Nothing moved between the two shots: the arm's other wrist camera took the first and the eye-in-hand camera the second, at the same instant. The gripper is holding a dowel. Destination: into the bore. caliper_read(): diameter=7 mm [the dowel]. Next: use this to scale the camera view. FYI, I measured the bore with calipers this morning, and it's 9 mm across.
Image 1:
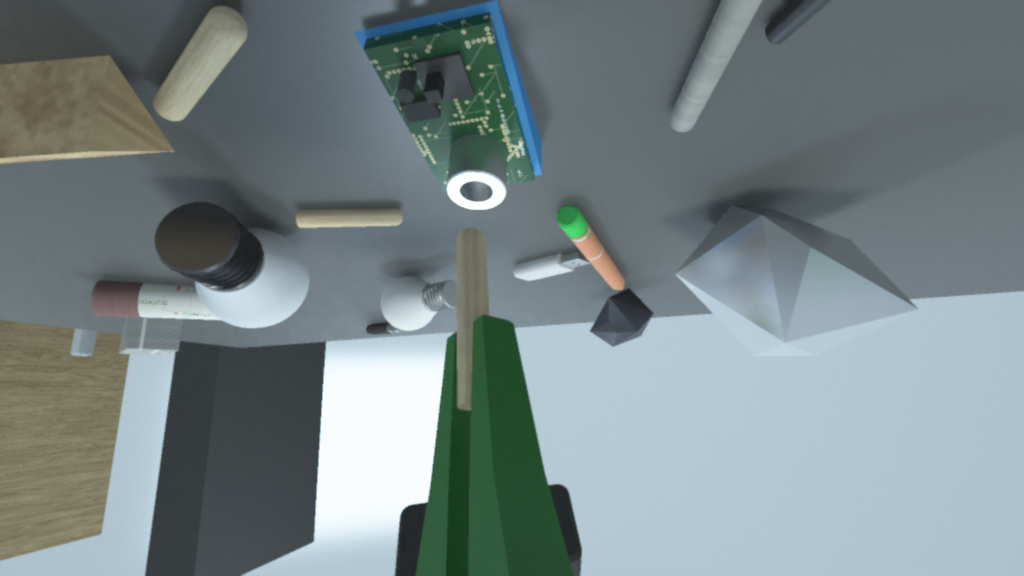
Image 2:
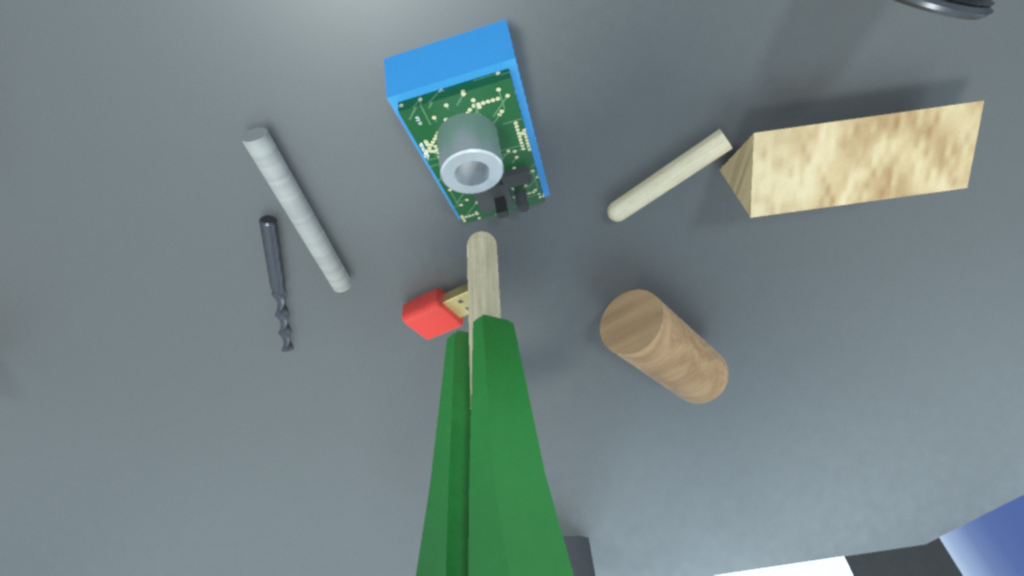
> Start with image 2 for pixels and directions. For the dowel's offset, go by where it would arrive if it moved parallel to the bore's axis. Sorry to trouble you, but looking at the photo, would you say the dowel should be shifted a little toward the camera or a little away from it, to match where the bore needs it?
toward
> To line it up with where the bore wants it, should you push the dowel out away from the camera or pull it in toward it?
Pull in
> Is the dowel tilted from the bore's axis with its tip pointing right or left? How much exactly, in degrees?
5° right
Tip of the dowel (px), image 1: (470, 230)
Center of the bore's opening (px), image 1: (476, 191)
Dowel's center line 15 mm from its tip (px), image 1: (472, 286)
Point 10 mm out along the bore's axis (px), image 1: (474, 223)
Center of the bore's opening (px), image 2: (472, 173)
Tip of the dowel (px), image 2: (481, 234)
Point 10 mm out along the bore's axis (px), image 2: (477, 206)
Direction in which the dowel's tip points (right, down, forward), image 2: [-0.06, -0.89, 0.45]
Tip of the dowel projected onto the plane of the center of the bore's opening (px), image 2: (474, 185)
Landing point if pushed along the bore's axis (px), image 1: (474, 180)
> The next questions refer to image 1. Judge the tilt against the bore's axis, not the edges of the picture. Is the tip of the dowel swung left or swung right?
It's swung left.
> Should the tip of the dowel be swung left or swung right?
It should be swung right.
